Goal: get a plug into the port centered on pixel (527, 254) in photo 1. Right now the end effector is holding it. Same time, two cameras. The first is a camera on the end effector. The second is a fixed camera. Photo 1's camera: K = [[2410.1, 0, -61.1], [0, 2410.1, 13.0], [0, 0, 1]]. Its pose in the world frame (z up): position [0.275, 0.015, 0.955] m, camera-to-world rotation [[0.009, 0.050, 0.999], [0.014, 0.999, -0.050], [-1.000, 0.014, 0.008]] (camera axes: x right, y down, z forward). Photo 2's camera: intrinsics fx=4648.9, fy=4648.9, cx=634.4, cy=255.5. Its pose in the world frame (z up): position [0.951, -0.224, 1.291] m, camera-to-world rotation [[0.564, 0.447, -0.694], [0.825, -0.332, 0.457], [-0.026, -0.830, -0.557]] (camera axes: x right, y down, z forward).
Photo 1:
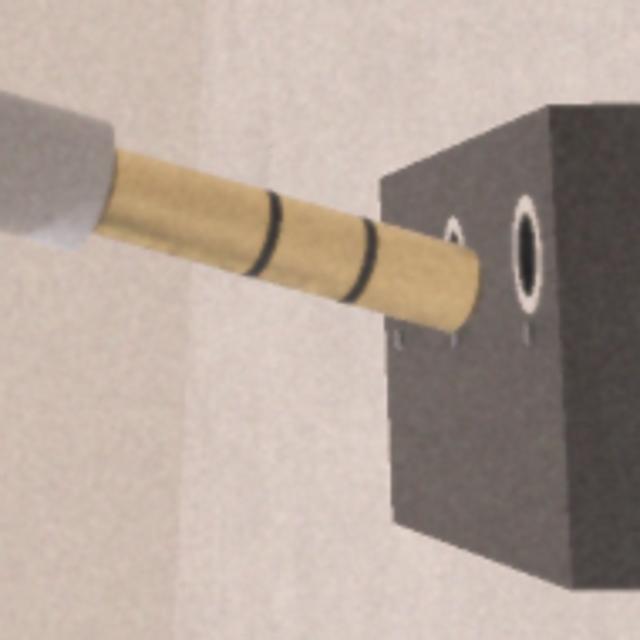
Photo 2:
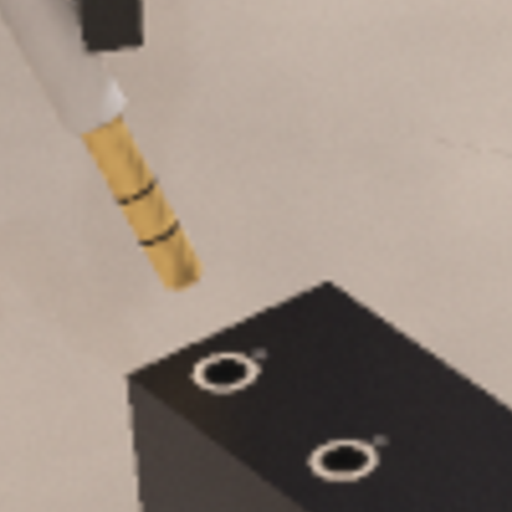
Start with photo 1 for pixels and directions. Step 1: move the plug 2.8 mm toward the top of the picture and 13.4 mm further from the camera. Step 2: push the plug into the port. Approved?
No. Swing the plug's rear end 15° toward the bottom of the picture and 15° further from the camera, pivoting on its tip. Then make that move, and slide it straight in.
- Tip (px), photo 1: (468, 292)
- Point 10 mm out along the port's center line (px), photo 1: (399, 256)
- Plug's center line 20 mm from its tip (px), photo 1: (218, 222)
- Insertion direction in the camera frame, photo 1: [1.00, -0.01, -0.01]
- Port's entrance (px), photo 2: (225, 372)
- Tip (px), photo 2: (186, 281)
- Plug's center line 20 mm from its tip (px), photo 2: (125, 170)
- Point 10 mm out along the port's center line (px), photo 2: (220, 314)
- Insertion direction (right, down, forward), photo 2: [0.03, 0.83, 0.56]
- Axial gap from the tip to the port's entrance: 7.5 mm
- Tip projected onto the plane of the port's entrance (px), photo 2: (190, 324)
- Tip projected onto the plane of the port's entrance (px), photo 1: (571, 291)
